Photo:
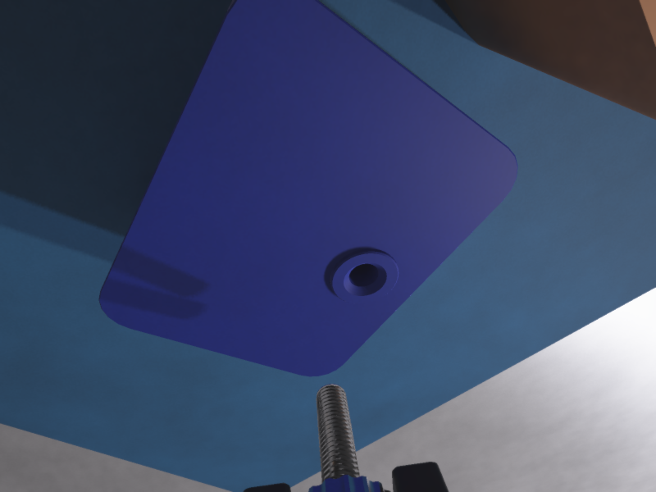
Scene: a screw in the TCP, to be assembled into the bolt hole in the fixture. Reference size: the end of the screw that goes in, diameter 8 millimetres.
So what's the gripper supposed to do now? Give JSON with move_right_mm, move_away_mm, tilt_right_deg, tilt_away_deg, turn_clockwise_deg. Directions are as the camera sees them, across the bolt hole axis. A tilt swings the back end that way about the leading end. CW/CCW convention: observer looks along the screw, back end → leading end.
{"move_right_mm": 16.4, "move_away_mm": -16.8, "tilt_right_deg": 0, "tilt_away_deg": 19, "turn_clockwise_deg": 0}
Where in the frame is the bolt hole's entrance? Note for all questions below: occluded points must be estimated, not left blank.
(365, 279)
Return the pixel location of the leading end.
(330, 395)
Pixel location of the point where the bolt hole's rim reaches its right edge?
(380, 276)
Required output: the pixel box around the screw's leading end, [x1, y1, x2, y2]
[316, 383, 345, 407]
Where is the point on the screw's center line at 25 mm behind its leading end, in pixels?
(340, 477)
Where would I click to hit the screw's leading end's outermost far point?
(334, 407)
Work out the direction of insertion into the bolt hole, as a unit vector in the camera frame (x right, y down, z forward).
[-0.14, -0.59, 0.79]
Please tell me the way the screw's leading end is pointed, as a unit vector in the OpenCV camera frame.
[-0.07, -0.30, 0.95]
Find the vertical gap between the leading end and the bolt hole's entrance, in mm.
21.9 mm
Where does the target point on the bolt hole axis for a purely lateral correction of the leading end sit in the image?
(385, 340)
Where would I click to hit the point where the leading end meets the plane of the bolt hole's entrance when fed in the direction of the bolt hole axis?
(320, 331)
